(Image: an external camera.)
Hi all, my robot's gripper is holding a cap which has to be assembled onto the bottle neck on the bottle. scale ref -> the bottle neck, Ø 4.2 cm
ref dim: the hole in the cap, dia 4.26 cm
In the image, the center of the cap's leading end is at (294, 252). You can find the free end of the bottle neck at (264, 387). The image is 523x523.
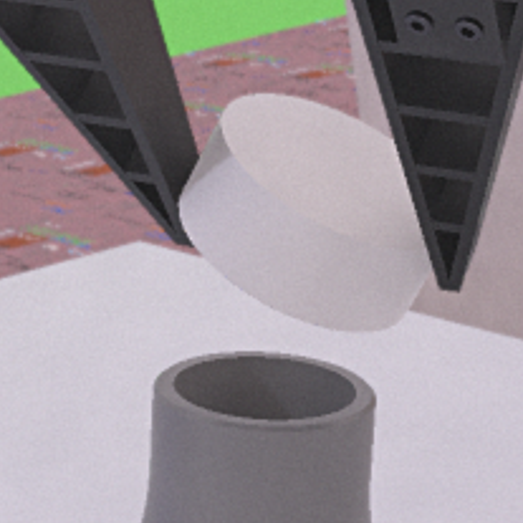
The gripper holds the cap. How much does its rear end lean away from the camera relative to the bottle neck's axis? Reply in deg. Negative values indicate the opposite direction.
-12
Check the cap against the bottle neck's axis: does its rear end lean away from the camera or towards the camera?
towards
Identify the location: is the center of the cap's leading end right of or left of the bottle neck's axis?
right
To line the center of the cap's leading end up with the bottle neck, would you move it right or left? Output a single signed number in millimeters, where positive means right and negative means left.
-4
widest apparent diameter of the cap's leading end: 254 px
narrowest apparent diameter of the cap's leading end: 116 px
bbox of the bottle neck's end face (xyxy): [157, 351, 371, 425]
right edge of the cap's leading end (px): (408, 300)
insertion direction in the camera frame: [-0.03, 0.96, 0.29]
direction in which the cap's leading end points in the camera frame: [-0.39, 0.79, 0.48]
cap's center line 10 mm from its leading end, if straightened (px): (297, 200)
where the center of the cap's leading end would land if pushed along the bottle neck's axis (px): (285, 393)
